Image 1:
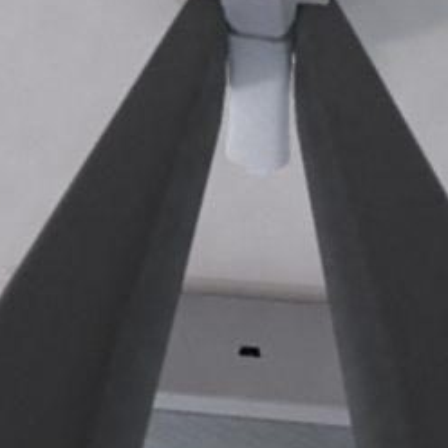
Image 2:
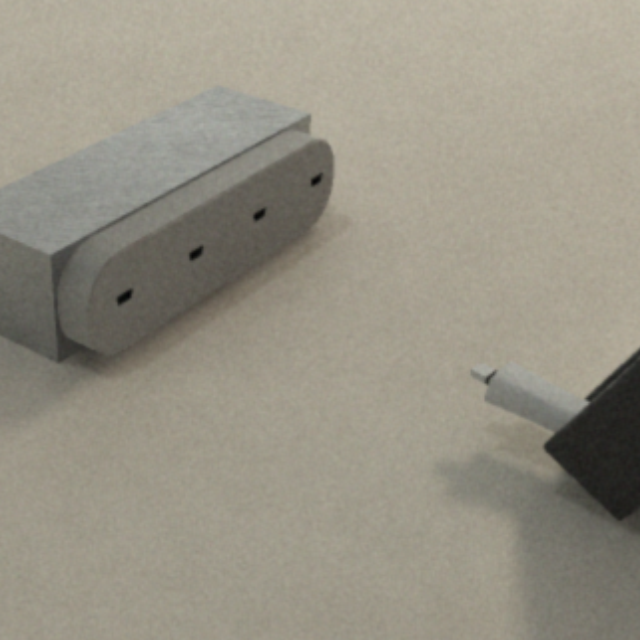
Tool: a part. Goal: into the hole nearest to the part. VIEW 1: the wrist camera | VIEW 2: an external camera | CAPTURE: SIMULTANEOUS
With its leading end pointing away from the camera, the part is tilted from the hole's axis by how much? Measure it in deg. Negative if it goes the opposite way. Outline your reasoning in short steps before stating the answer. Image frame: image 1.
If it were straight, the part would be seen about 35° from end-on
It's seen about 40° from end-on
Its rear end leans 40 - 35 = 5° farther from the camera, so its leading end points closer to the camera
Final answer: -5
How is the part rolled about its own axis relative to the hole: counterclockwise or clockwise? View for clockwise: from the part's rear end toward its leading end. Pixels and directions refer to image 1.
clockwise
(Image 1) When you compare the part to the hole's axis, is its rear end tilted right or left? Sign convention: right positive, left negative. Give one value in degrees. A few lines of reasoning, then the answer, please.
Leading end at (257, 172)
30 mm back along its center line: (261, 35)
If it were straight, that would be at (262, 50)
The difference has a component of 1.8 px left
At about 7.05 px/mm, that's 1.8 / 7.05 = 0.3 mm
Its rear end leans asin(0.3 / 30) = 1° that way, so its leading end points right
Final answer: -1
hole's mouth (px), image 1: (249, 351)
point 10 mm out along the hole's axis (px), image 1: (250, 329)
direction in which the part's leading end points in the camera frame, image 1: [0.07, 0.77, 0.63]
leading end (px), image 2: (474, 369)
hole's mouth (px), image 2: (196, 253)
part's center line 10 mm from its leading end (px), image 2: (525, 394)
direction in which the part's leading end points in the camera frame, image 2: [-0.79, -0.42, 0.44]
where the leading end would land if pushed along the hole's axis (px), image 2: (196, 258)
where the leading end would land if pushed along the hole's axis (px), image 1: (250, 346)
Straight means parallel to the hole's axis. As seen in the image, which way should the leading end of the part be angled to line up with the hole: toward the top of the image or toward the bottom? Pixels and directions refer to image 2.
bottom
